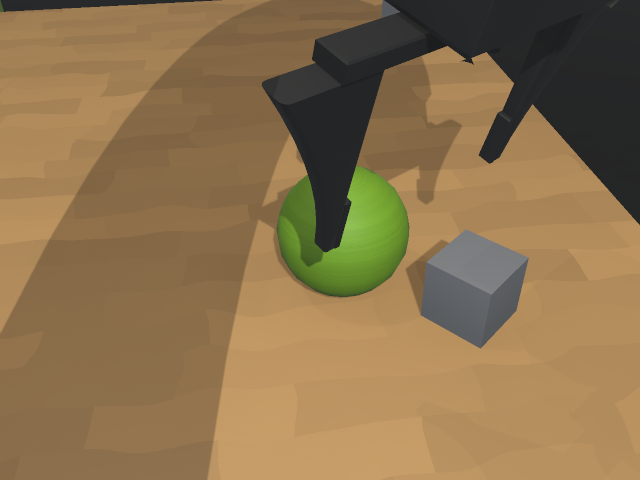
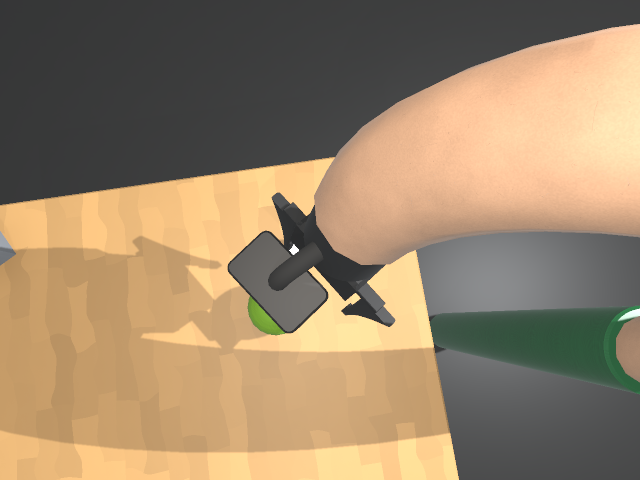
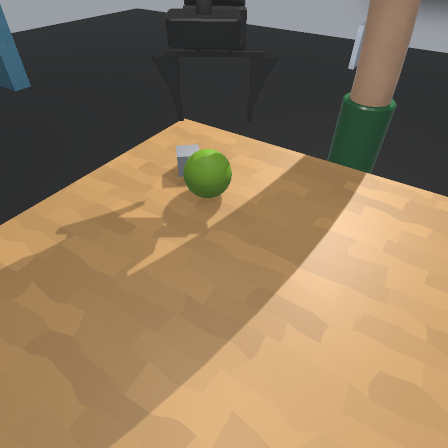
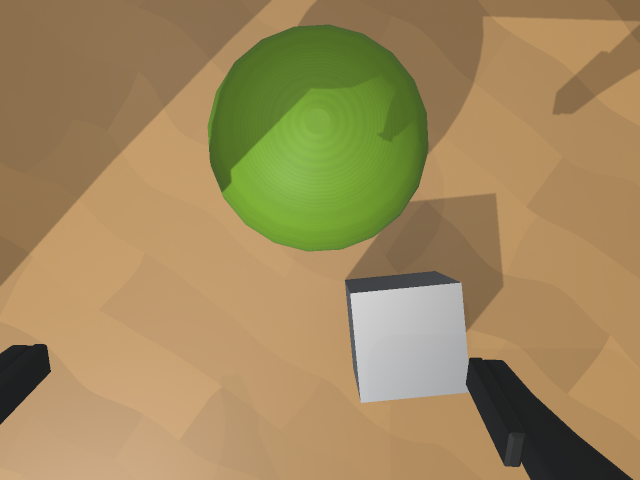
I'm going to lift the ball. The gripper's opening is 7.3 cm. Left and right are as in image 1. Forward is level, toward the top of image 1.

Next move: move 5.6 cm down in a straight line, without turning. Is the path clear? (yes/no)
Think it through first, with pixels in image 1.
Path of the gripper's tip: (415, 197) to (404, 317)
Height above the table: 7.2 cm to 1.5 cm
After 4.3 cm, a finger hits the steel cube at (473, 254).
Answer: no
